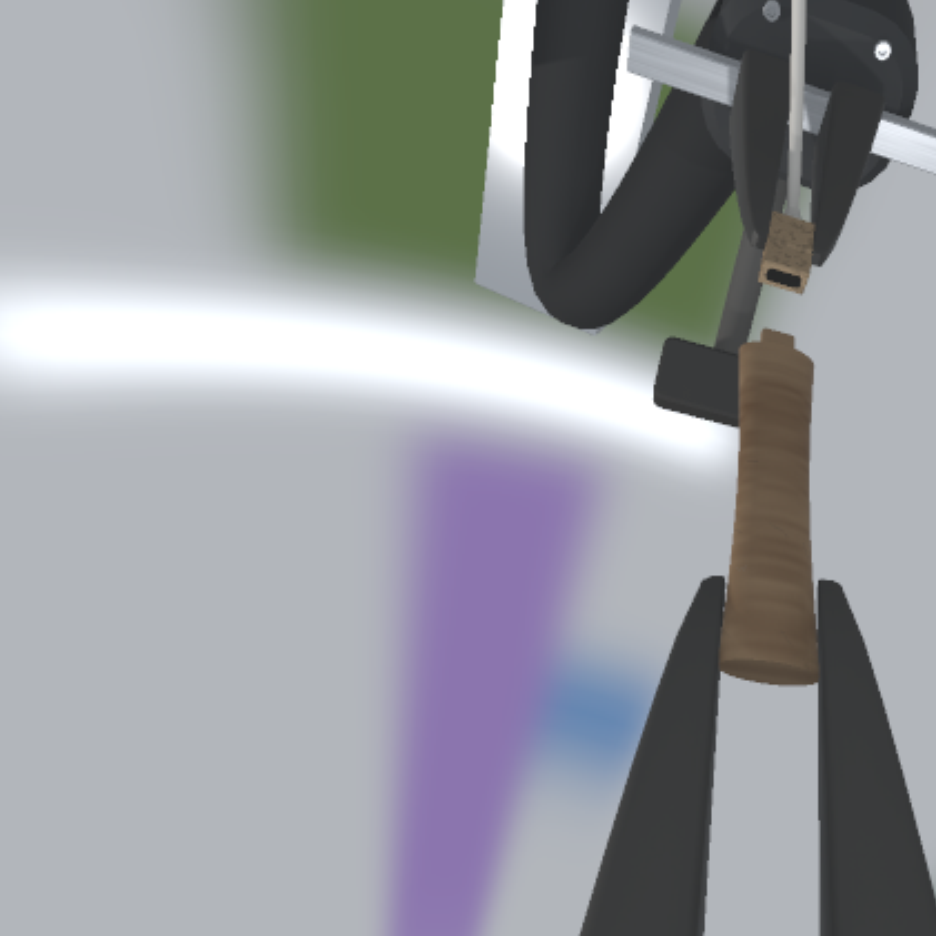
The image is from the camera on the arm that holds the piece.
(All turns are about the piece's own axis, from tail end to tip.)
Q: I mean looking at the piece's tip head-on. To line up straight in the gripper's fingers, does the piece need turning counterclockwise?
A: No
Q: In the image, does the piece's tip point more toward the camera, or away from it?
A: Away
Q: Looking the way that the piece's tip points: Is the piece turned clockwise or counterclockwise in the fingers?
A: Clockwise
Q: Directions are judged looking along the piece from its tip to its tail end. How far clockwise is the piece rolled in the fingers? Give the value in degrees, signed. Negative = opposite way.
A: -16
